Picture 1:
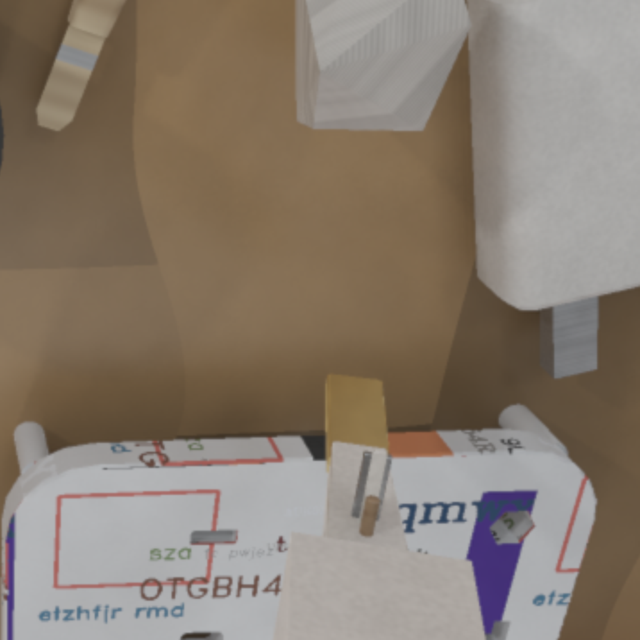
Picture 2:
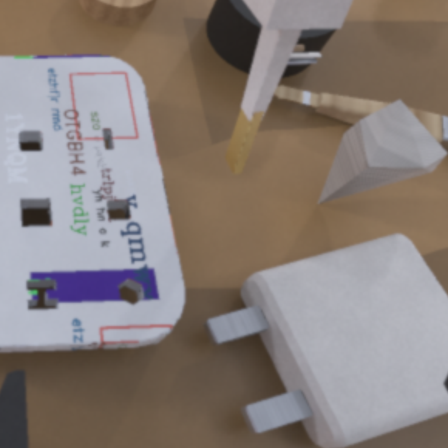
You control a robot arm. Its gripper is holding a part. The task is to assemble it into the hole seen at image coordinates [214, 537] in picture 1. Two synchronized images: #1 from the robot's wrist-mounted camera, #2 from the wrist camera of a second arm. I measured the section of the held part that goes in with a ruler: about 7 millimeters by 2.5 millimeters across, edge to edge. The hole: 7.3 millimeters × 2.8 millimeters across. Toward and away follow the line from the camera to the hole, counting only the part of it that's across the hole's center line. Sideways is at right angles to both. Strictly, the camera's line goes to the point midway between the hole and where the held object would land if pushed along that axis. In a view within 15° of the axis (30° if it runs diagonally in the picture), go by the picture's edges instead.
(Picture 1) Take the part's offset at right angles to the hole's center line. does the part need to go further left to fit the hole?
yes
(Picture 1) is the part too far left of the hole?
no
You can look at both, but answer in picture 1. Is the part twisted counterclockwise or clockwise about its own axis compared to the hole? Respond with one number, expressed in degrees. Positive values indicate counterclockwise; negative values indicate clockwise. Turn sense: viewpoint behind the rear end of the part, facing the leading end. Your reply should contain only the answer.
-0.4
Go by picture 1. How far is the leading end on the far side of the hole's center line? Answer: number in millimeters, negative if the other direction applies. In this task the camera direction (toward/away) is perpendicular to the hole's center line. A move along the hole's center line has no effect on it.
-20.3
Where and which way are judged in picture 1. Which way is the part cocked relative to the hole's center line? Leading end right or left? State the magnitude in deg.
right, 16.4°
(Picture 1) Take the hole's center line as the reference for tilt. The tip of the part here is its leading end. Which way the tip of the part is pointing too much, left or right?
It points too much to the right.
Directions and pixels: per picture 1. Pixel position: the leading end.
(353, 384)
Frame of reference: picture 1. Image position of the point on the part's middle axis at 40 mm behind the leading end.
(363, 569)
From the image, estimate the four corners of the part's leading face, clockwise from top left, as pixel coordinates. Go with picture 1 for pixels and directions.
(327, 373), (382, 379), (379, 395), (324, 388)
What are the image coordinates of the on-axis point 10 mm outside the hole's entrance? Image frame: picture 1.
(231, 579)
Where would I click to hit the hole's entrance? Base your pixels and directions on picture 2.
(108, 138)
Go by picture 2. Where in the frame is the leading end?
(233, 165)
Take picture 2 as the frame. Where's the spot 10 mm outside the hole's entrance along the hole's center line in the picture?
(114, 120)
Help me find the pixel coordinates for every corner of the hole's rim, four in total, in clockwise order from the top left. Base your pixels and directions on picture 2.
(101, 128), (111, 128), (114, 149), (105, 149)
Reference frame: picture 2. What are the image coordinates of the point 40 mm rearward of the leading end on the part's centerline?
(278, 34)
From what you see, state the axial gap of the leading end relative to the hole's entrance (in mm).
7.4 mm
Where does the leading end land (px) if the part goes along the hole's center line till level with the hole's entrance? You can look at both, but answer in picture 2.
(223, 178)
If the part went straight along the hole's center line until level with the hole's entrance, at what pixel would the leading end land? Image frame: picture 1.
(334, 358)
